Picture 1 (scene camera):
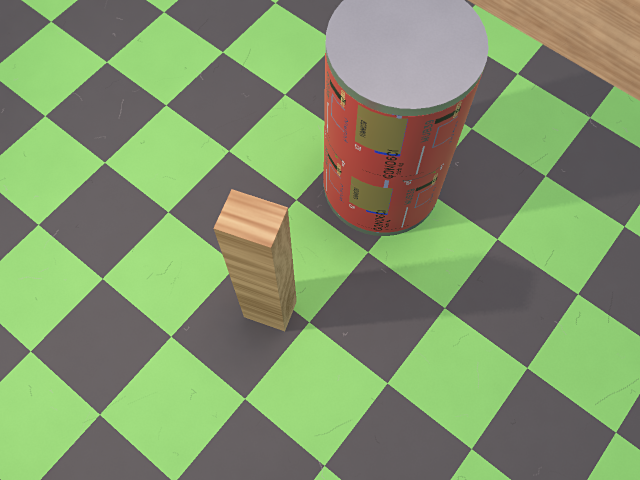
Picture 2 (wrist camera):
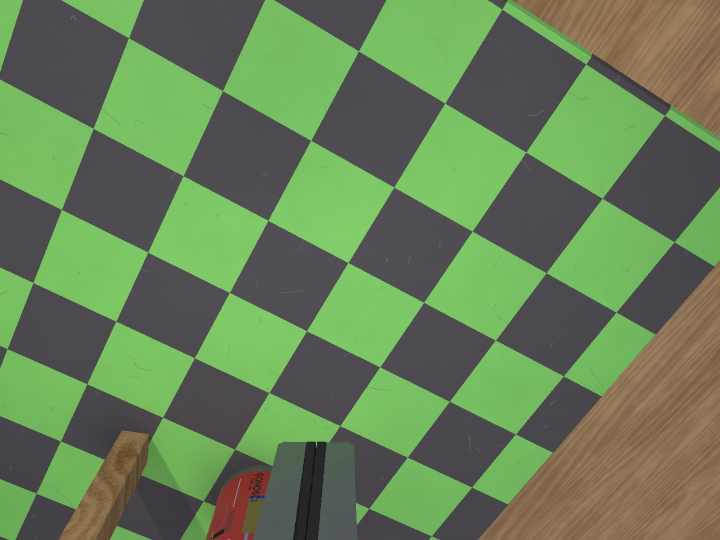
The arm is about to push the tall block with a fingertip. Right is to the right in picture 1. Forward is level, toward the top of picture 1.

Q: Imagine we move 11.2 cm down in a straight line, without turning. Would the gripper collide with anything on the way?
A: No.
